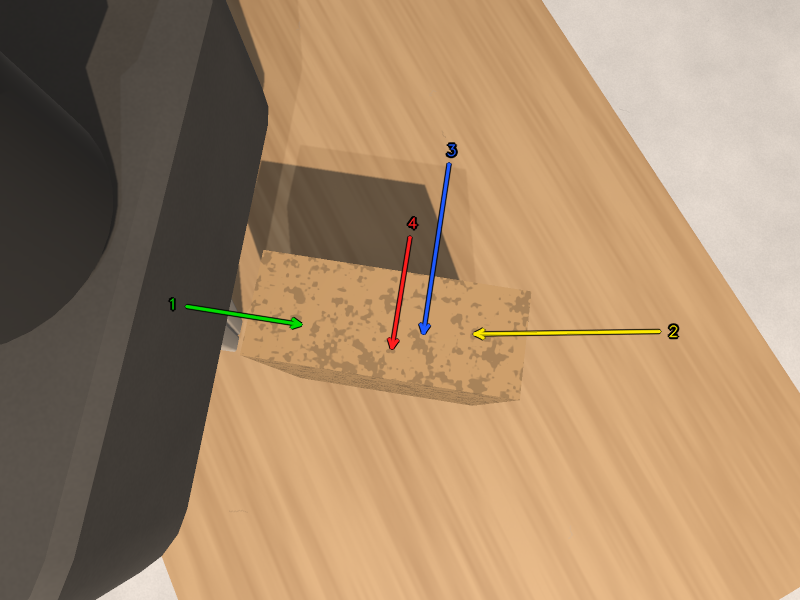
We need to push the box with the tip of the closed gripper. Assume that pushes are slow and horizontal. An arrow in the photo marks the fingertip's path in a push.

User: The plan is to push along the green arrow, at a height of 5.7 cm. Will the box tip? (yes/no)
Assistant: no

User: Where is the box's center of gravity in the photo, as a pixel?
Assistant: (390, 344)
